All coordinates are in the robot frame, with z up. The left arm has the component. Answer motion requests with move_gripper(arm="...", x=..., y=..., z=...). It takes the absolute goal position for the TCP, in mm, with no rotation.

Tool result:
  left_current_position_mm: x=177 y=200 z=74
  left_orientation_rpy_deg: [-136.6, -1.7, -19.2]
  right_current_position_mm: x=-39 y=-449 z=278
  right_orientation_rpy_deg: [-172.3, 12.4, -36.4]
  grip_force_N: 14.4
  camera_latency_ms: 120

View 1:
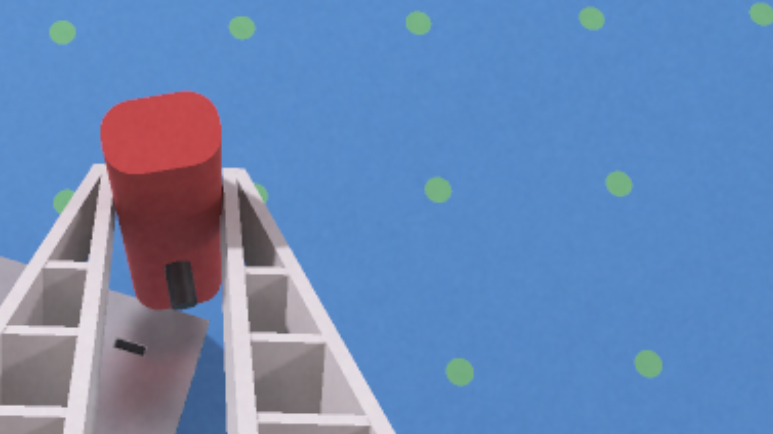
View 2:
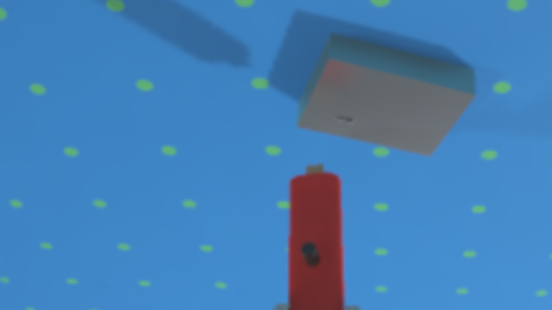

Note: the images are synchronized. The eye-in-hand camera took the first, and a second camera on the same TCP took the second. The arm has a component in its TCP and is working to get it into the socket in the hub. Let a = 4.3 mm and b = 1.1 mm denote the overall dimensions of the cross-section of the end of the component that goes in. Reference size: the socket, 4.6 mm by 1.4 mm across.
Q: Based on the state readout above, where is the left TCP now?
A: x=177 y=200 z=74
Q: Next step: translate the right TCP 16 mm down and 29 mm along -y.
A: move_gripper(arm="right", x=-39, y=-478, z=262)
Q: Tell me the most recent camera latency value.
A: 120 ms
